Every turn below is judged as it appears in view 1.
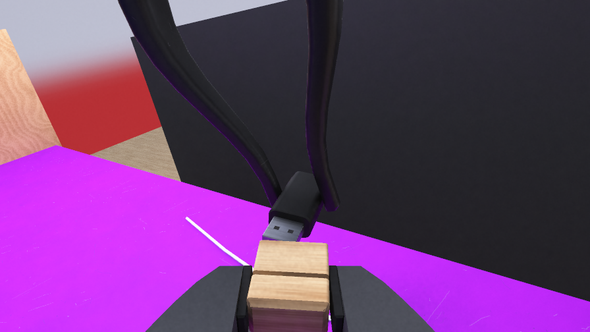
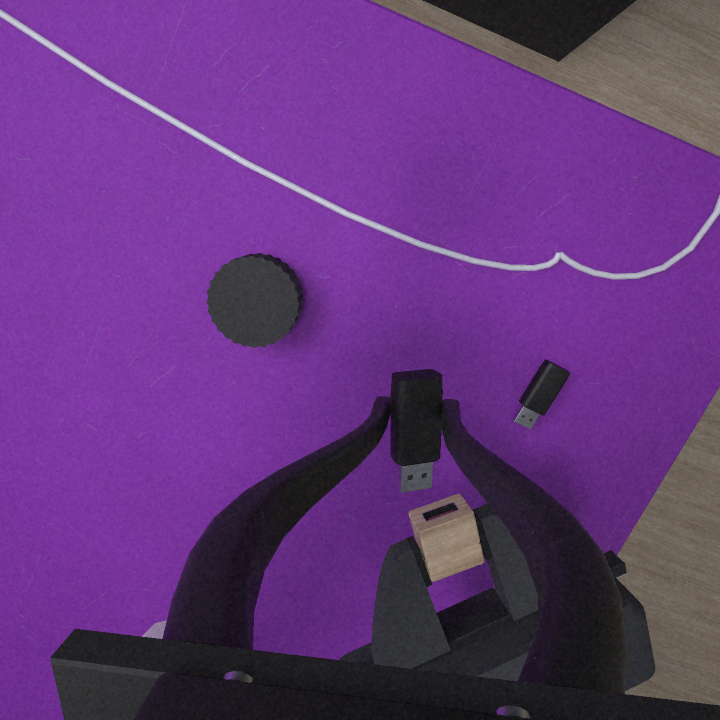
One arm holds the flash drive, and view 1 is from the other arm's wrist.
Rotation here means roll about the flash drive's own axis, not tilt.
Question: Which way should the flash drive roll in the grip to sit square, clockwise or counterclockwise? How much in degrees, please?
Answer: Counterclockwise, 24°

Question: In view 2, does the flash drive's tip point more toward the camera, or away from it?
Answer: Away

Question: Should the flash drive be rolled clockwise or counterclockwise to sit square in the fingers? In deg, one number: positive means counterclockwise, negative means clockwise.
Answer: 24
